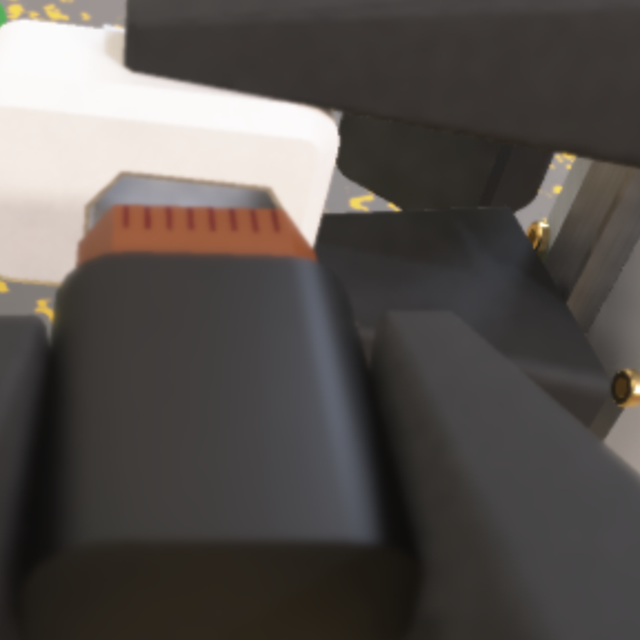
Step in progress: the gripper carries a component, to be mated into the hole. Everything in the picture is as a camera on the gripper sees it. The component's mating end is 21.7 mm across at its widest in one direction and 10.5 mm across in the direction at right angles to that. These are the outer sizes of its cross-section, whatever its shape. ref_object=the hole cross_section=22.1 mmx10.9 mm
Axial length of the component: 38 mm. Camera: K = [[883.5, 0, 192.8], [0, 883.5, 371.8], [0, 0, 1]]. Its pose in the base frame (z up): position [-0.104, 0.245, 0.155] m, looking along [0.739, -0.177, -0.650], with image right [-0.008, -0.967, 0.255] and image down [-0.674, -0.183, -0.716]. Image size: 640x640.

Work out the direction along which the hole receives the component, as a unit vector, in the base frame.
[1.00, 0.00, 0.00]
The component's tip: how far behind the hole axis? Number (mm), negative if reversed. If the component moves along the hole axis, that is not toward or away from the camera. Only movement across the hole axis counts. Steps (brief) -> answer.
Tip at (196, 253), hole at (189, 226)
Gap along the axis ≈ 15.4 mm
Pushed straight in, it lands at (194, 170)
Its miss has a component of 56.1 px toward the viewer
Scale that way ≈ 8.03 px/mm
Offset = 56.1 / 8.03 = 7.0 mm
Answer: -7.0
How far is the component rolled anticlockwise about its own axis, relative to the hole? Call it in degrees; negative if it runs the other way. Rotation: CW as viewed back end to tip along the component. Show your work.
Across its tip, its midline runs from (78, 250) to (311, 257)
Matched to the hole, that would run from (78, 244) to (310, 262)
So it's rolled about 3° anticlockwise
Answer: 3
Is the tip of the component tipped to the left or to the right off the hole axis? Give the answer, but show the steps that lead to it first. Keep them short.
Tip at (196, 253)
30 mm back along its center line: (216, 509)
If it were straight, that would be at (200, 508)
The difference has a component of 15.9 px to the right
At about 14.72 px/mm, that's 15.9 / 14.72 = 1.1 mm
Its back end leans asin(1.1 / 30) = 2° that way, so its tip points to the left
Answer: Left
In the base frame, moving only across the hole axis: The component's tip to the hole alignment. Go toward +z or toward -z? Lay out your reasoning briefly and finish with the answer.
Move to the right ≈ -0.6 mm, along [0.00, -0.96, 0.27]
Move away from the viewer ≈ 7.0 mm, along [0.00, -0.27, -0.96]
z: -0.6 × 0.27 + 7.0 × -0.96 = -6.9 mm
Answer: -z
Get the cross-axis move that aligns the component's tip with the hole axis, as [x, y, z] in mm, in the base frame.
[0.0, -1.3, -6.9]
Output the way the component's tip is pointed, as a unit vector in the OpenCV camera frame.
[-0.04, -0.68, 0.73]
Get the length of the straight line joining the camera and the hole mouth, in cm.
10.0 cm
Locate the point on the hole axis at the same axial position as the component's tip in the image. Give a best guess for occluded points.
(190, 312)
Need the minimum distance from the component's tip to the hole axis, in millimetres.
7.0
